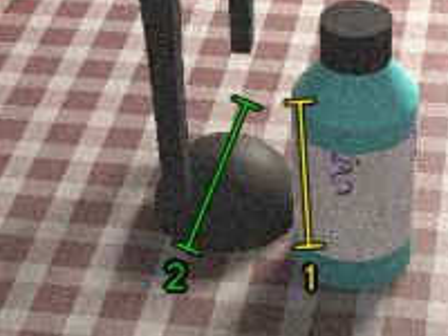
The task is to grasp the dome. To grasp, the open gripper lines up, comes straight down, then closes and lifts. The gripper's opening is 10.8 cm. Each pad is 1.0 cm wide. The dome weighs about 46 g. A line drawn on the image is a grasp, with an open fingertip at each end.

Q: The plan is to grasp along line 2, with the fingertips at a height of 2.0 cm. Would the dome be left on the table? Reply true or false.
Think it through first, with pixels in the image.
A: Open fingertips: [187, 248] and [246, 103]
Way in: clear.
The fingers overlap it by 1.3 cm from their tips.
They meet a corner or a slope.
That's too steep for friction to hold.
Answer: true
